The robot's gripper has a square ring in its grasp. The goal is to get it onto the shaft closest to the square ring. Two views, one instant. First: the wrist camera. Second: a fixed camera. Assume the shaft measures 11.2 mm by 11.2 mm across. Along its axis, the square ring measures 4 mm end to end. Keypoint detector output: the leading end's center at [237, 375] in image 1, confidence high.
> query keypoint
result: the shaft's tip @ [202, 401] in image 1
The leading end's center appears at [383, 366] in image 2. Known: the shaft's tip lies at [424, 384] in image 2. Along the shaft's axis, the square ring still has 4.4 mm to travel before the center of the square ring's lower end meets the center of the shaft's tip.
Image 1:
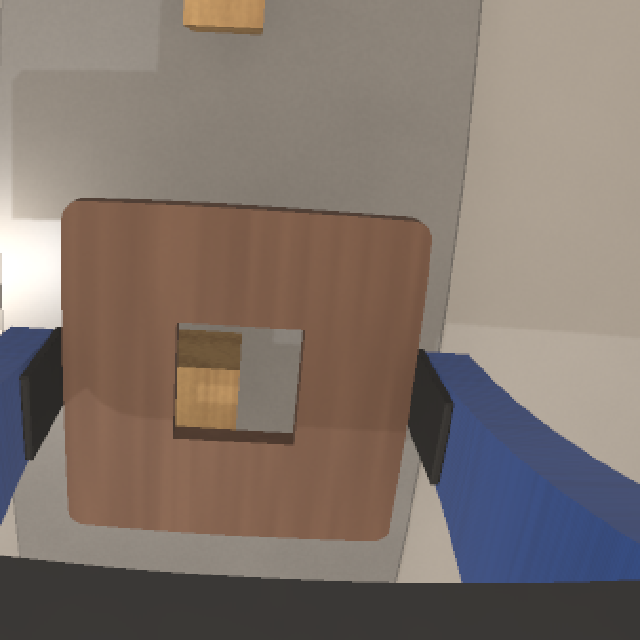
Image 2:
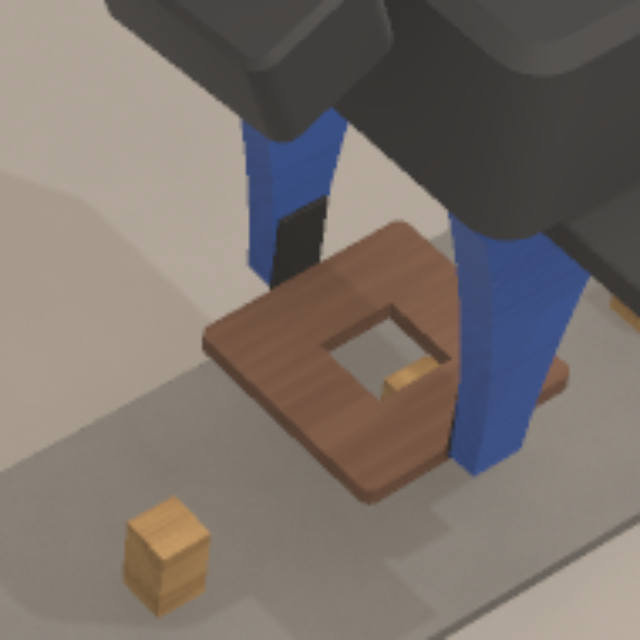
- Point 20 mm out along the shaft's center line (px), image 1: [192, 462]
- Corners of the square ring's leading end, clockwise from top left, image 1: [68, 196], [427, 218], [383, 527], [73, 509]
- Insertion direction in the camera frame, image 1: [0.02, -0.36, 0.93]
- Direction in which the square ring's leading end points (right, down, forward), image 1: [0.01, -0.34, 0.94]
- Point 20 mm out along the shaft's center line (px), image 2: [438, 311]
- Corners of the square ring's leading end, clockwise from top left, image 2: [196, 346], [398, 232], [572, 387], [366, 509]
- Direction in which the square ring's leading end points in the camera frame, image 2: [0.02, 0.57, 0.82]
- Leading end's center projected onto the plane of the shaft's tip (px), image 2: [380, 382]
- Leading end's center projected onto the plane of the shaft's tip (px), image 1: [238, 364]
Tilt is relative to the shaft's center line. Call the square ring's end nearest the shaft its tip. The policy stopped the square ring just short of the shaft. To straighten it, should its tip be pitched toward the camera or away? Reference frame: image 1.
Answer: Its tip should be pitched toward the camera.
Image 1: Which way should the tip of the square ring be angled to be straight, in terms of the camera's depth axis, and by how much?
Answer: Toward the camera, 2°
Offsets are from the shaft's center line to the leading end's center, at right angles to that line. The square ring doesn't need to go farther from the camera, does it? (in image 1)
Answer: Yes, it does.
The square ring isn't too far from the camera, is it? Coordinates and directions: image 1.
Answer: No, it isn't.
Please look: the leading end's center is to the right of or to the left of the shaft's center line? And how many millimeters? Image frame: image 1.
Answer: Right, 5.0 mm
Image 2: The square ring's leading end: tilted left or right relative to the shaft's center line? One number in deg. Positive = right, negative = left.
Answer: 1
